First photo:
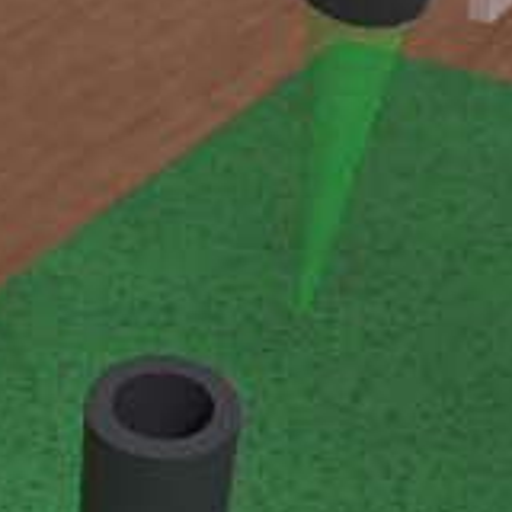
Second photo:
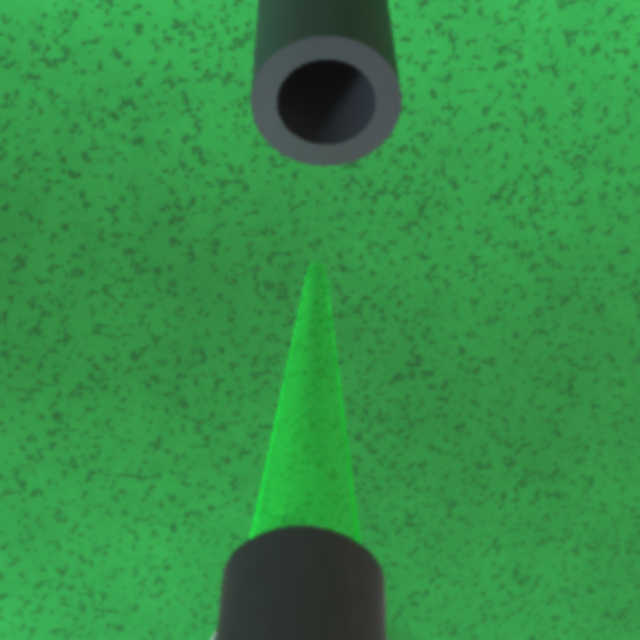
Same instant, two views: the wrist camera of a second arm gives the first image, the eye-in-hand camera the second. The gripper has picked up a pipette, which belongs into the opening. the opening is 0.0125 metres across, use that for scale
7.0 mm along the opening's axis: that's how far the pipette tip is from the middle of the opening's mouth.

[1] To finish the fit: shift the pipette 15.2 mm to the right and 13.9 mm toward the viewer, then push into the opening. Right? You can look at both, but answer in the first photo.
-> No. That move goes the wrong way. Shift the pipette 15.2 mm to the left and 13.9 mm toward the viewer. Then guide it straight in.
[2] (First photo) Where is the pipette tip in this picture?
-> [299, 308]
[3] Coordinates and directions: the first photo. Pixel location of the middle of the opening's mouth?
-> [163, 405]
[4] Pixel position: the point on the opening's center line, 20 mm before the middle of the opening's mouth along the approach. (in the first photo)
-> [175, 277]
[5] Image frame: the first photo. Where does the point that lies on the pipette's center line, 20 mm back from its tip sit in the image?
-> [323, 182]
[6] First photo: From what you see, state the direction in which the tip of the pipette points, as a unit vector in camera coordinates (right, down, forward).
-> [-0.23, 0.71, 0.67]
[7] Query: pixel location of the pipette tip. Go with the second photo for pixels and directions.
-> [316, 269]
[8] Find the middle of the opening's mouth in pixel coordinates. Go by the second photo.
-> [326, 102]
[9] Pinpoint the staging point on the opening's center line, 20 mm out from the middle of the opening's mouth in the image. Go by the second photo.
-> [329, 195]
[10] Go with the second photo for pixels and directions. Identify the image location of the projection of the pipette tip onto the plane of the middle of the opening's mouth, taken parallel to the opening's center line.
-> [316, 236]
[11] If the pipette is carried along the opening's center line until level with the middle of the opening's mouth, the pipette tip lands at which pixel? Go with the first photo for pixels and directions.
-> [293, 349]
